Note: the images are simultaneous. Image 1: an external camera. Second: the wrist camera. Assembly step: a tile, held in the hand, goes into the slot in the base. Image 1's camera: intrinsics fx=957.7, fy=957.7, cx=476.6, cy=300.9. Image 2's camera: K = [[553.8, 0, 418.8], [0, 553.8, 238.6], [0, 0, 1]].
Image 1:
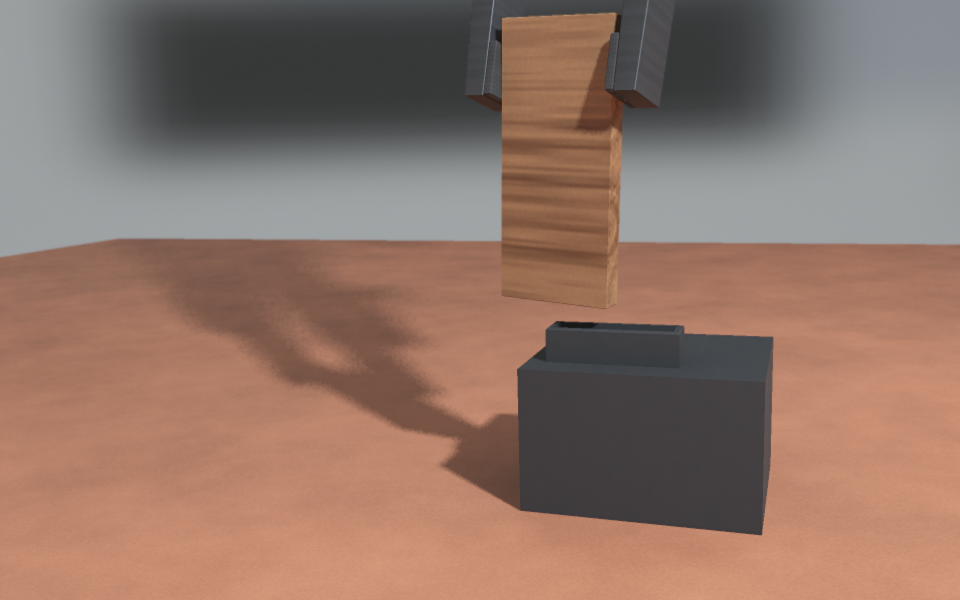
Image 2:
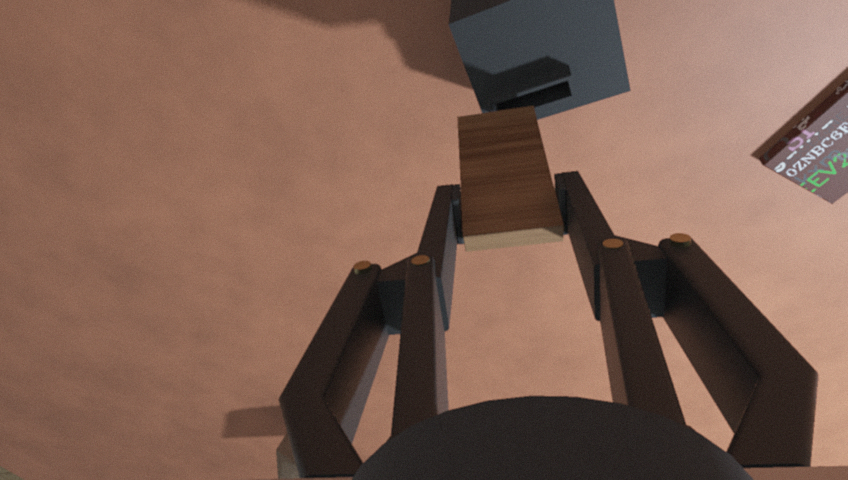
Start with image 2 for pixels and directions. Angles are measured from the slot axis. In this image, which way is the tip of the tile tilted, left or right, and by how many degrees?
Left, 3 degrees
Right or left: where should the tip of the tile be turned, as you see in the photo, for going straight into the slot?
right
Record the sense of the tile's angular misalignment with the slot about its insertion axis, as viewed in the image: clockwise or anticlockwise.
clockwise
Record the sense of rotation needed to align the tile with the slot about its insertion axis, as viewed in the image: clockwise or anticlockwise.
anticlockwise
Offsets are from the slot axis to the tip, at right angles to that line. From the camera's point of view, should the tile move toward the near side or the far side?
Toward the near side.
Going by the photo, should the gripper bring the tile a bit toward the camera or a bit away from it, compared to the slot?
A bit toward the camera, 2 mm.
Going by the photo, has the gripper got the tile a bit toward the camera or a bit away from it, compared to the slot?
A bit away from the camera, 2 mm.
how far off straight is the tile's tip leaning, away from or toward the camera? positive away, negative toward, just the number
-2°
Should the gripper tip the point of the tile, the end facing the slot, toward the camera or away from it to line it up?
Away from it
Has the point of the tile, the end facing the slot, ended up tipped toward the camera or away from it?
Toward the camera
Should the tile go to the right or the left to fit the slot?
It should go to the right.
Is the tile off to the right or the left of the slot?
It's off to the left.
